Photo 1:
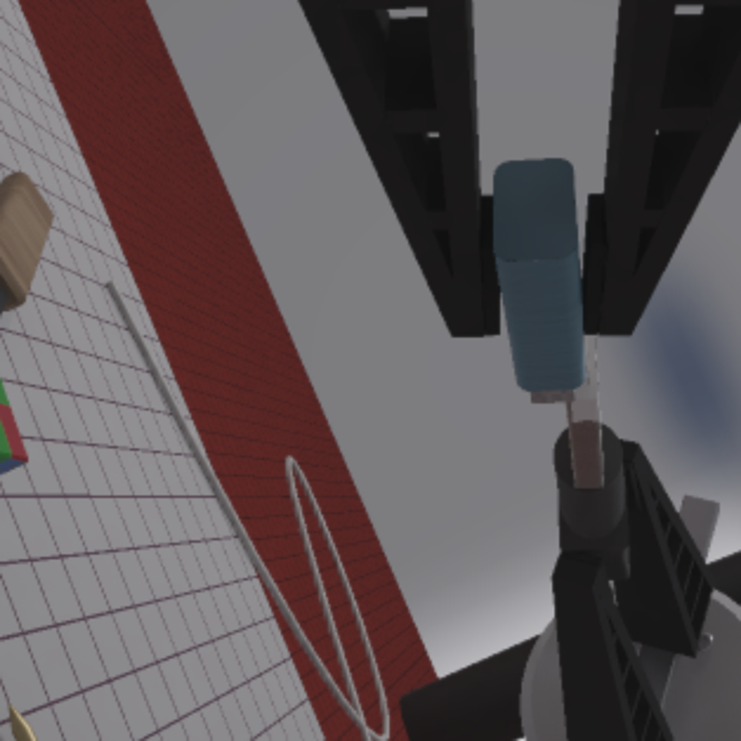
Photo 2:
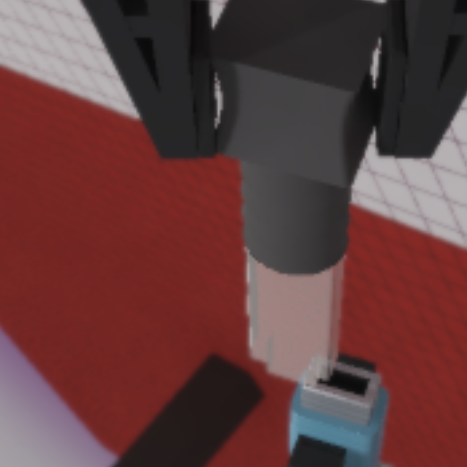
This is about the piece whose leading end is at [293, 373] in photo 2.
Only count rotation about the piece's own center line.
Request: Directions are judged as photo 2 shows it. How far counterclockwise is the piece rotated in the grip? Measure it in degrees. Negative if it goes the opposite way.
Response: -19

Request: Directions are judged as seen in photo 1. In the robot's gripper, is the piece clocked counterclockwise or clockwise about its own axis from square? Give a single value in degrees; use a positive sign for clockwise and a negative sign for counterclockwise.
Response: -19

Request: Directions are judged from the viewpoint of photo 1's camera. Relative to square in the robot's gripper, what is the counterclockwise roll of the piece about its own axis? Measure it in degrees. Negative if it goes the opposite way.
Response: 19
